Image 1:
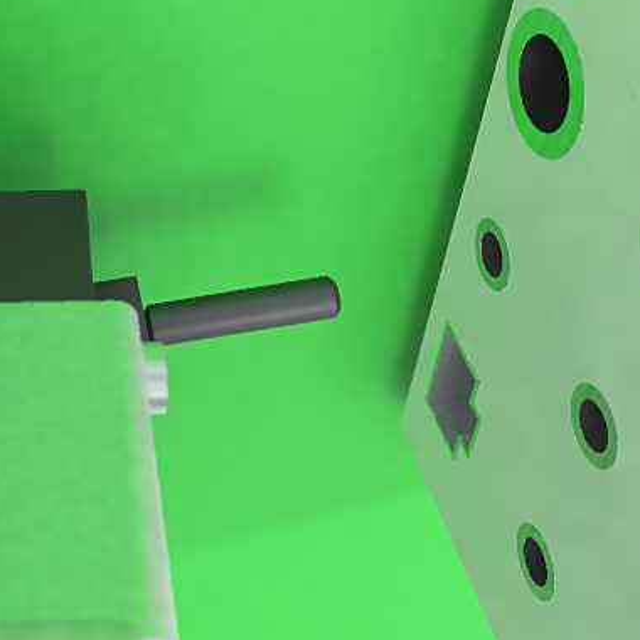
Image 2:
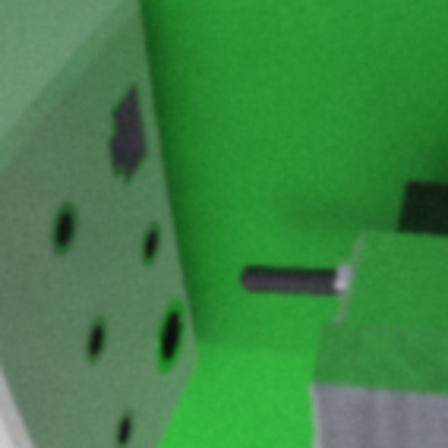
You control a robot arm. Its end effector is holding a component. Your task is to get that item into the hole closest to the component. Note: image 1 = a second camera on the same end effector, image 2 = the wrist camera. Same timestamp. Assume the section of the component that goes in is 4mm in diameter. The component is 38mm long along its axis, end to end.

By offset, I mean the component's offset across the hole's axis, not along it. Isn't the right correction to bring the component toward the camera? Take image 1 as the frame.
No
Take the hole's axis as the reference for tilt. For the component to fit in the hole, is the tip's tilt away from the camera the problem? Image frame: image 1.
No
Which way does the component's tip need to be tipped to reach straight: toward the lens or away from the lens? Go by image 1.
Away from the lens, by 8°.
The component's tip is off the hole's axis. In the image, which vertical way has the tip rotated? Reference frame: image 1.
Up
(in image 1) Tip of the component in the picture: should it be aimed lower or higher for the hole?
lower
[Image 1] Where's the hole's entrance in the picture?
(492, 254)
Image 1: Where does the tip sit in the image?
(337, 295)
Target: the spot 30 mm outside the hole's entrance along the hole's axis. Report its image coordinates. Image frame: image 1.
(184, 288)
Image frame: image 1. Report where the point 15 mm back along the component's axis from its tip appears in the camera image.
(177, 321)
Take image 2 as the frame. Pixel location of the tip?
(243, 278)
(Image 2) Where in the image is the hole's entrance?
(151, 244)
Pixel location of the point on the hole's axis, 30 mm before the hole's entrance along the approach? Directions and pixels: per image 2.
(339, 279)
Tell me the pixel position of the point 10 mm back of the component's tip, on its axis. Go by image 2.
(308, 281)
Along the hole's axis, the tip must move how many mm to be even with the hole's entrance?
16 mm
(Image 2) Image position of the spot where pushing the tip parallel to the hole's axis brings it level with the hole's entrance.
(143, 258)
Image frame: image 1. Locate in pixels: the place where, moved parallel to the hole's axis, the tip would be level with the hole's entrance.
(506, 276)
